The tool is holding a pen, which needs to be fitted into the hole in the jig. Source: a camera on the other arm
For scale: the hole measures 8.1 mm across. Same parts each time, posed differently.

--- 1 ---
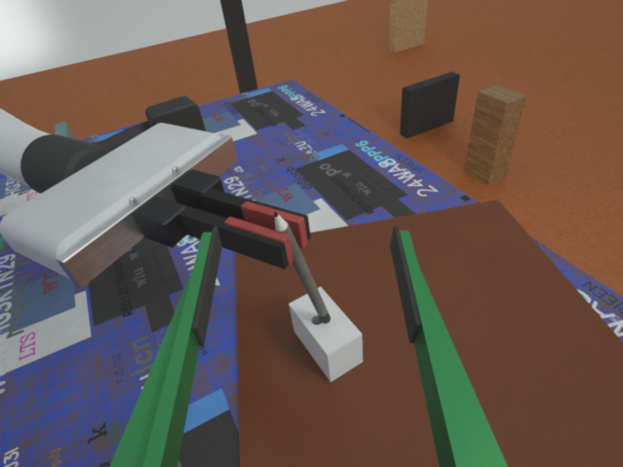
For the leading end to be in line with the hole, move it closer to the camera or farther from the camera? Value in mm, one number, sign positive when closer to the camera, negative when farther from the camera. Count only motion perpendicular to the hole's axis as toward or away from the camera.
-3.1
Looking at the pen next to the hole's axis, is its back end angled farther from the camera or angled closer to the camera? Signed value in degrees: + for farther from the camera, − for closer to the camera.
-10
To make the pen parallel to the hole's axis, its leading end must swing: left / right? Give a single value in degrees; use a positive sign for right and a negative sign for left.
-9
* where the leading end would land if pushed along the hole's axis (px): (326, 322)

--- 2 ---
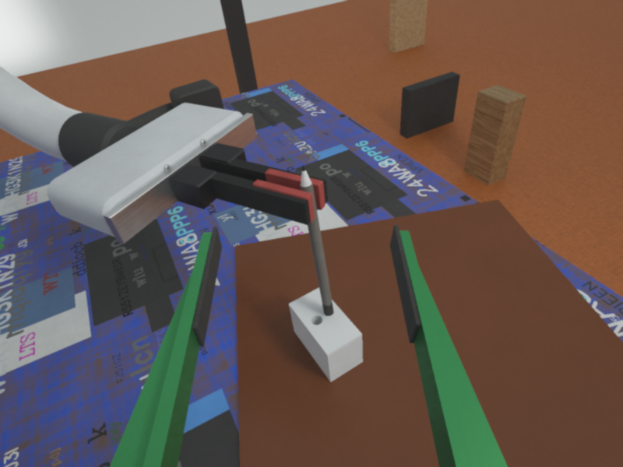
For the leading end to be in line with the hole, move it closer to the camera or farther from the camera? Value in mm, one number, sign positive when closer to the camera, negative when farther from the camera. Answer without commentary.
4.1
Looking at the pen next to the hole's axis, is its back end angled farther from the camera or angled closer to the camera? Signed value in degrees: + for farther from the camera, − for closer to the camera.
5
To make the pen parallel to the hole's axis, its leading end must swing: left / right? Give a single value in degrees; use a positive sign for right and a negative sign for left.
-3
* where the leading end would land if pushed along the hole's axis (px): (329, 313)

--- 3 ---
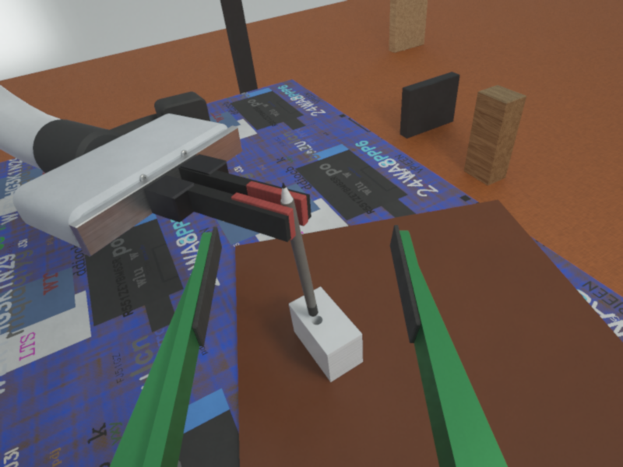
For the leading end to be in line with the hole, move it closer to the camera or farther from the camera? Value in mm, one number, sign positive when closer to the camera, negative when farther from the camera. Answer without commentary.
4.1
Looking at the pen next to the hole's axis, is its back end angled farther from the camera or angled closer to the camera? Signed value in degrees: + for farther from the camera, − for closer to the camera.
-4
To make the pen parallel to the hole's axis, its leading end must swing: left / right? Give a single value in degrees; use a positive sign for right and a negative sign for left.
-3
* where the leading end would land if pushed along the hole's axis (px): (313, 315)

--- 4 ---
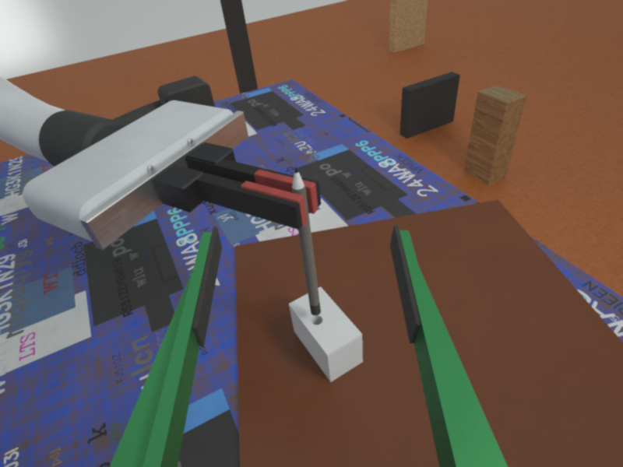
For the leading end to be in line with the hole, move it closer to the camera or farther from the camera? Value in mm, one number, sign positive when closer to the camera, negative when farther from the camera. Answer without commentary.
0.0
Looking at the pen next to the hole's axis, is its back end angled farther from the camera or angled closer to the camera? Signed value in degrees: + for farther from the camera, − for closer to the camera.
0
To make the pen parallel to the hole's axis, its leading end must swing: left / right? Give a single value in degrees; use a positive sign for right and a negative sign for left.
0
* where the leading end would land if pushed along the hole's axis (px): (316, 320)

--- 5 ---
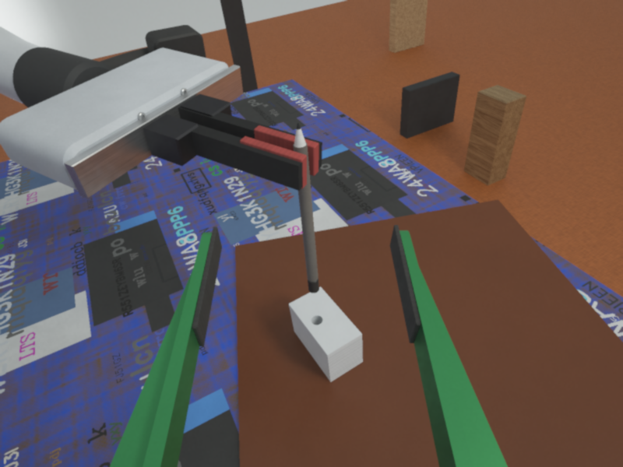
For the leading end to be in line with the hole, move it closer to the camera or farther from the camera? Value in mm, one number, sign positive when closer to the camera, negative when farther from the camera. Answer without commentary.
3.0
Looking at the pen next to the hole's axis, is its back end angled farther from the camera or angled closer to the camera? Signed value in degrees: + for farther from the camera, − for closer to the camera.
3
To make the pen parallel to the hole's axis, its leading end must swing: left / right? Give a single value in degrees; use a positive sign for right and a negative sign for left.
2
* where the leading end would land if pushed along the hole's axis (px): (317, 316)

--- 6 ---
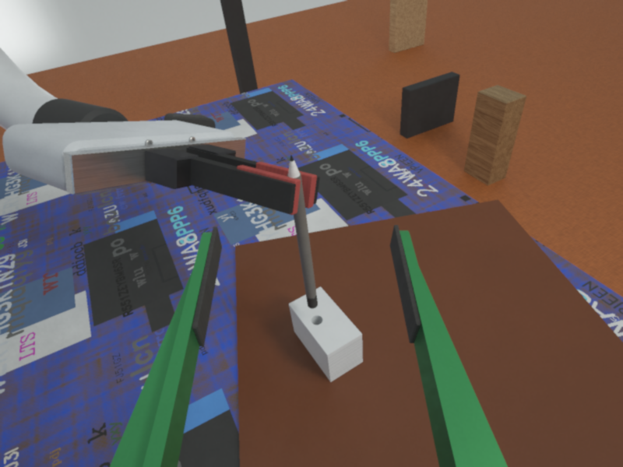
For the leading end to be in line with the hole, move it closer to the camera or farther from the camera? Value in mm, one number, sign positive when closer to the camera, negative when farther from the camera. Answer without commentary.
1.5
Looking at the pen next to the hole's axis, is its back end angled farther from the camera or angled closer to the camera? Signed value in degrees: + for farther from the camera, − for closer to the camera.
0
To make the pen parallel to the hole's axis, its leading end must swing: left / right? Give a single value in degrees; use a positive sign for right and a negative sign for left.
0
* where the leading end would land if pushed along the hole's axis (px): (314, 318)

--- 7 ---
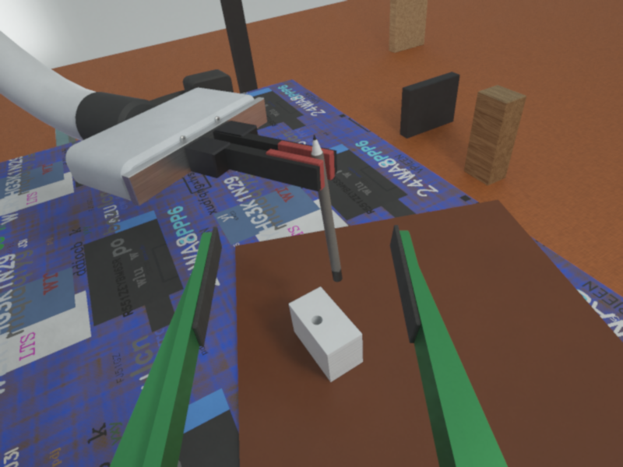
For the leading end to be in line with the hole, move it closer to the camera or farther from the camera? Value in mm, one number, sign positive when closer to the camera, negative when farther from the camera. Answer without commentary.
28.8
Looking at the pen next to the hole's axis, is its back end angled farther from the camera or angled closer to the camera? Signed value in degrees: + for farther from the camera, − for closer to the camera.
3
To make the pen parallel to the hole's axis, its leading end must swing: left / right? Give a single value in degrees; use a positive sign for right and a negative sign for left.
-3
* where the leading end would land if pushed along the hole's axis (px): (338, 286)

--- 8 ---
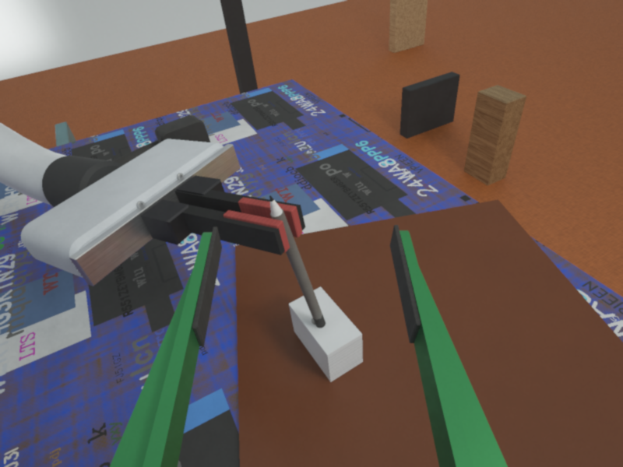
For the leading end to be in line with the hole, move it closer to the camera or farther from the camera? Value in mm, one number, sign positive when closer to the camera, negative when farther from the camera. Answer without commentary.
-4.5
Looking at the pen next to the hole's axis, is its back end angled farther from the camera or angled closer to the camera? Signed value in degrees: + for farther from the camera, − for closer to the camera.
-2
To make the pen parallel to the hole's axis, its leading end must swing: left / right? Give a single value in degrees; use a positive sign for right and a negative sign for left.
-8
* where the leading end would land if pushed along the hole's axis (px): (321, 324)
